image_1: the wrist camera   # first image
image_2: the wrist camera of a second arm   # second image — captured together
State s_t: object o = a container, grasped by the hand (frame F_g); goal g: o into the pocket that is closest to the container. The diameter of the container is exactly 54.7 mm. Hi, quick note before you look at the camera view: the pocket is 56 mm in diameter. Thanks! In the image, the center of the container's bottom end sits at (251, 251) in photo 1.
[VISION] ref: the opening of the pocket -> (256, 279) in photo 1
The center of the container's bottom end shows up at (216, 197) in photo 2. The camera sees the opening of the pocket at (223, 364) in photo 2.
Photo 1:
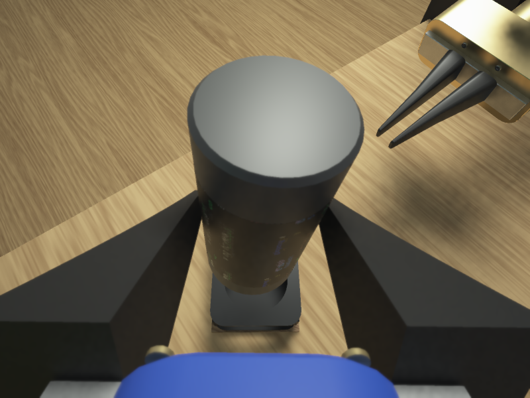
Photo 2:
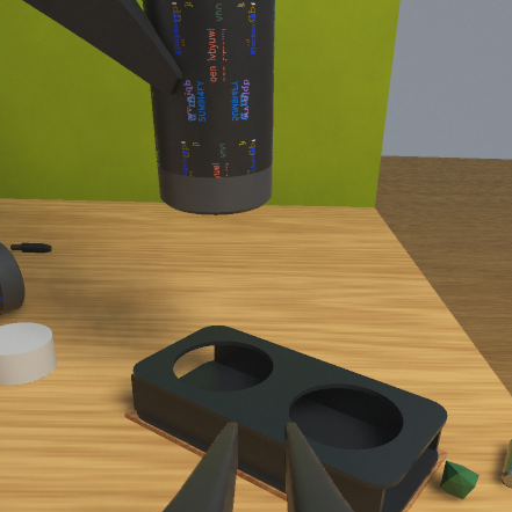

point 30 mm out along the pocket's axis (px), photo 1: (256, 269)
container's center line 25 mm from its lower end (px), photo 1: (254, 234)
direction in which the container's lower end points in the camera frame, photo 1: [-0.09, 0.51, 0.86]
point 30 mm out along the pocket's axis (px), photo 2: (223, 315)
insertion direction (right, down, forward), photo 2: [-0.03, 0.87, 0.49]
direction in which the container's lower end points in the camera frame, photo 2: [-0.01, 0.84, 0.54]
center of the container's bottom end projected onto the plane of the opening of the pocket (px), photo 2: (217, 357)
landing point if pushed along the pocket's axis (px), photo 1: (251, 287)
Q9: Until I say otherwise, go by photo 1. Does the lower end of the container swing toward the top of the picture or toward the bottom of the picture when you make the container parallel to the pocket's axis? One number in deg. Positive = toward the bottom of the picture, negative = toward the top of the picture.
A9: -1
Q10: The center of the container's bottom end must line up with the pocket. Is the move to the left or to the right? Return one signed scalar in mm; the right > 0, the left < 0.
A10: +3.9
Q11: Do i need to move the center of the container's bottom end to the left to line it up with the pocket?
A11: no
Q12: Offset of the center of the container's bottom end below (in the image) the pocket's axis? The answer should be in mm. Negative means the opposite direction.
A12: +7.2
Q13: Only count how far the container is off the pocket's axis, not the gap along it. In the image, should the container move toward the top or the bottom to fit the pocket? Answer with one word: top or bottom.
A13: top
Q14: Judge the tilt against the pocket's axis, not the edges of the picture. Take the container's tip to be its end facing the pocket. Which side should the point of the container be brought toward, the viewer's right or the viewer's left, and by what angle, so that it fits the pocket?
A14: The viewer's right, 4°
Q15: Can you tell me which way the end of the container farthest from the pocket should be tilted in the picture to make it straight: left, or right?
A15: Left
